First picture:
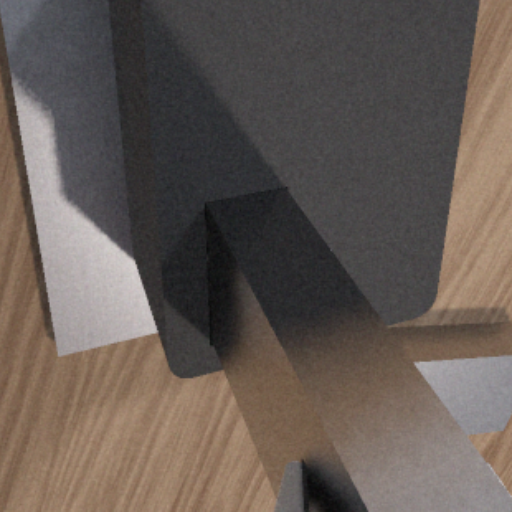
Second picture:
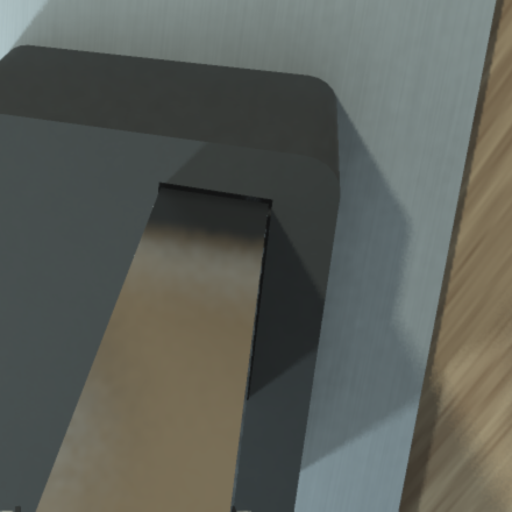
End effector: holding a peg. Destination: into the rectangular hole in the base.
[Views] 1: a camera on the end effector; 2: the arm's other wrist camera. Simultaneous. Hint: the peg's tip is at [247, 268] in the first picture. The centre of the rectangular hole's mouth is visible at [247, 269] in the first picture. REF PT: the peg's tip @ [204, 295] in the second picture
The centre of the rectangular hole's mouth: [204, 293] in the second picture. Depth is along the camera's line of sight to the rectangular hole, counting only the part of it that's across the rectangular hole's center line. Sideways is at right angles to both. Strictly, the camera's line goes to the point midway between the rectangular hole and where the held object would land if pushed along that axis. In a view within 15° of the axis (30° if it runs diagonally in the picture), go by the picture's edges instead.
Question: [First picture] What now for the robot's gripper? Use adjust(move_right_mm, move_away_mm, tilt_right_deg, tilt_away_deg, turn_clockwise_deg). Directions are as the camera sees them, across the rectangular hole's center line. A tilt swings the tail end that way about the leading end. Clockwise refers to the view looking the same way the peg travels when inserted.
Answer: adjust(-0.1, 0.4, 0, 0, 0)
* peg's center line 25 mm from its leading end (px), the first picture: [294, 354]
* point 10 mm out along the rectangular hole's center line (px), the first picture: [264, 300]
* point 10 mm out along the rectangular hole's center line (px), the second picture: [196, 326]
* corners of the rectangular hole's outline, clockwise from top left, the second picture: [158, 181], [272, 199], [248, 400], [143, 376]
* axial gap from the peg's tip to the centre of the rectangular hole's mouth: 0.2 mm
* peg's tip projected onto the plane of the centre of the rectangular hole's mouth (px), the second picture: [204, 295]
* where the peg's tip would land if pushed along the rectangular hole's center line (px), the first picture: [247, 268]
